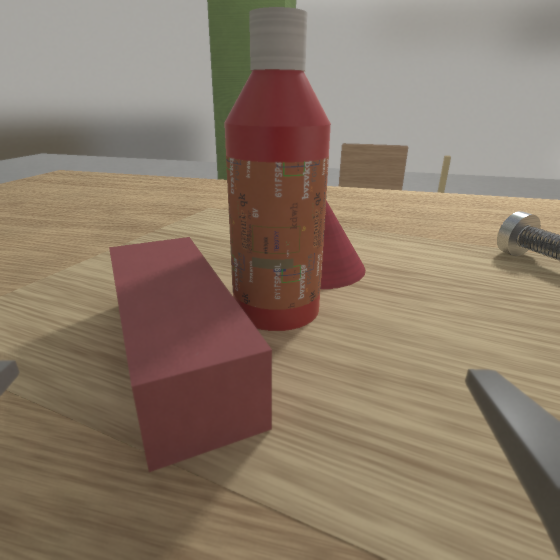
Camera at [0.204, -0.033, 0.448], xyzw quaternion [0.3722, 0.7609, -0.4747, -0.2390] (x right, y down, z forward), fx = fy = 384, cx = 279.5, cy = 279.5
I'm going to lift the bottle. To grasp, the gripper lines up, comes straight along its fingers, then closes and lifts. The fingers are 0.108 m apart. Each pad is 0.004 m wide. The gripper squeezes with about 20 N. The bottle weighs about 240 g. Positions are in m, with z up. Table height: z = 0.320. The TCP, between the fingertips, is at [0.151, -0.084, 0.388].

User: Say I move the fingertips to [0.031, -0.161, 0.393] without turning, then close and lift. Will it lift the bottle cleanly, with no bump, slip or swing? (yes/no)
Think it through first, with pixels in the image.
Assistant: Open fingertips: [190, 201] and [380, 204]
Their height above the table: 0.073 m
Way in: clear.
The fingers overlap it by 0.021 m from their tips.
Width at the pads: 0.054 m
Once gripped, the pads press on it about 20° from head-on.
Weight: about 240 g
Center of mass: [277, 207]
The pads can hold that.
Answer: yes

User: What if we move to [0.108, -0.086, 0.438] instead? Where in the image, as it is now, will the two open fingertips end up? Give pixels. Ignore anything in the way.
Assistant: [135, 133] and [542, 138]

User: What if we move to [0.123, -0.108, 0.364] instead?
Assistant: [96, 355] and [401, 361]
